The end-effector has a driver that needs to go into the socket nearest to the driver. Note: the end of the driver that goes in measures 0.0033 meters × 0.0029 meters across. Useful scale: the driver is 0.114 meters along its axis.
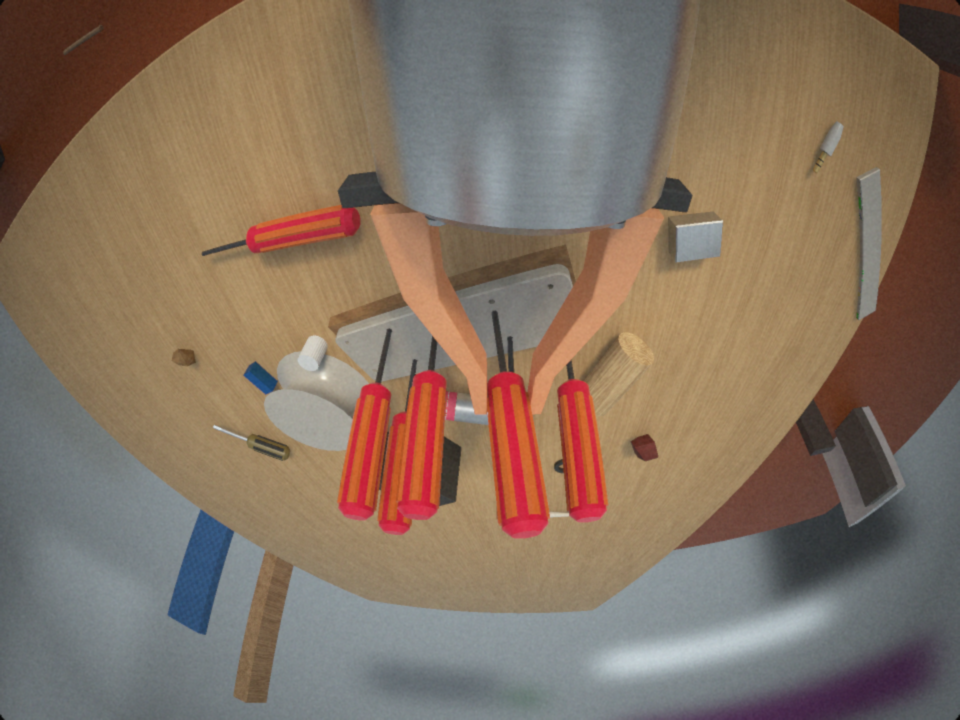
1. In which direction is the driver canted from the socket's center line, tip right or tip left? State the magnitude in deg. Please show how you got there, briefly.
Tip at (494, 312)
50 mm back along its center line: (506, 388)
If it were straight, that would be at (495, 393)
The difference has a component of 10.4 px right
At about 2.3 px/mm, that's 10.4 / 2.3 = 4.5 mm
Its back end leans asin(4.5 / 50) = 5° that way, so its tip points left
=> 5° left

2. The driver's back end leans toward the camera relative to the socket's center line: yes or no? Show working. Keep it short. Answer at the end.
If it were straight, the driver would be seen about 45° from end-on
It's seen about 42° from end-on
Its back end leans 45 - 42 = 3° toward the camera, so its tip points away from the camera
=> Yes

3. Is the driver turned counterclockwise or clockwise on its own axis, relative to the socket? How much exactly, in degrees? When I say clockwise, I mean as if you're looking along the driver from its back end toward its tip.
Hard to tell from this view: somewhere between 39° clockwise and 12° counterclockwise. A closer look or another angle would help.

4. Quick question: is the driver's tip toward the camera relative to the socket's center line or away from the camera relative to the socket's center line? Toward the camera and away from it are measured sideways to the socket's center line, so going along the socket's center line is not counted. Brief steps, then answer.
Tip at (494, 312), socket at (491, 301)
Gap along the axis ≈ 6.6 mm
Pushed straight in, it lands at (494, 303)
Its miss has a component of 1.8 px away from the camera
Scale that way ≈ 1.35 px/mm
Offset = 1.8 / 1.35 = 1.3 mm
=> Away
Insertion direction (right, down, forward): [0.02, -0.79, 0.61]
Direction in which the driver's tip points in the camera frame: [-0.07, -0.75, 0.66]
